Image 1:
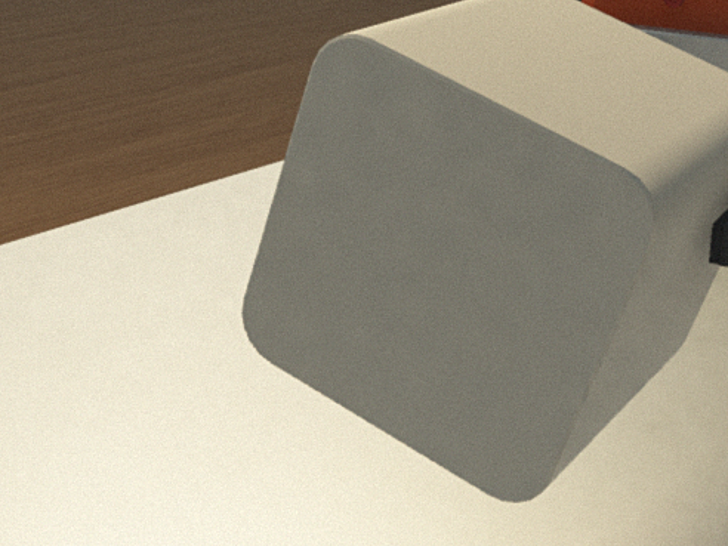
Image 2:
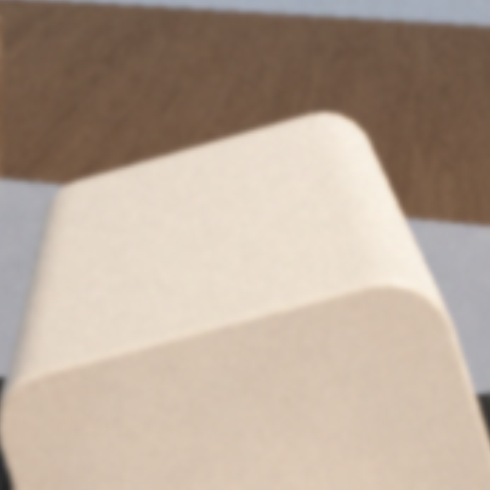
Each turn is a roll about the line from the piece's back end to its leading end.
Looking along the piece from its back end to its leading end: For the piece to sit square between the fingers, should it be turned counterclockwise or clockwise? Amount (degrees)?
Clockwise, 18 degrees
